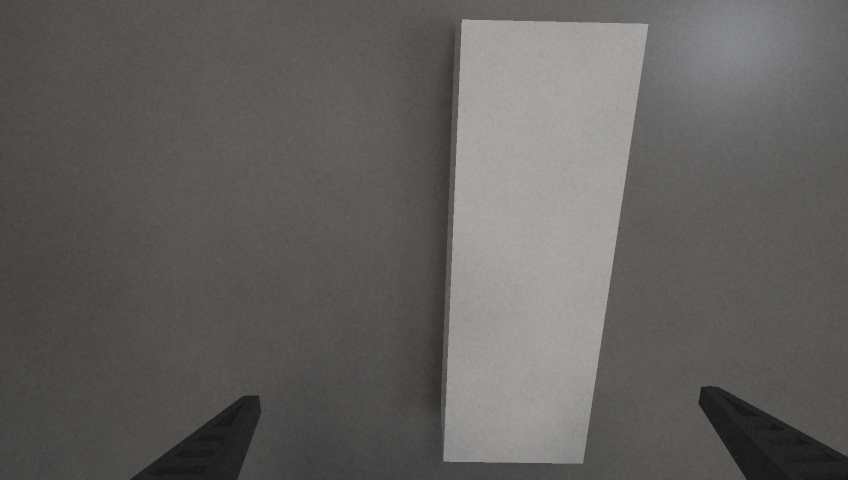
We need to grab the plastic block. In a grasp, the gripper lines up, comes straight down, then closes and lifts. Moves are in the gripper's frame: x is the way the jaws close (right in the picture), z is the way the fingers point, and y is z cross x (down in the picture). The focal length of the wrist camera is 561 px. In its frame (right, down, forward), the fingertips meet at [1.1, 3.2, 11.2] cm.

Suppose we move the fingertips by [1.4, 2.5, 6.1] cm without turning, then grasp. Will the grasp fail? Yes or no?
No

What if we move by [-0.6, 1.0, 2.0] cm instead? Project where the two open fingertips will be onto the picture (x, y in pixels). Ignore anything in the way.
[261, 388] and [627, 380]

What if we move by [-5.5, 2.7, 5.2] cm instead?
[137, 375] and [425, 369]
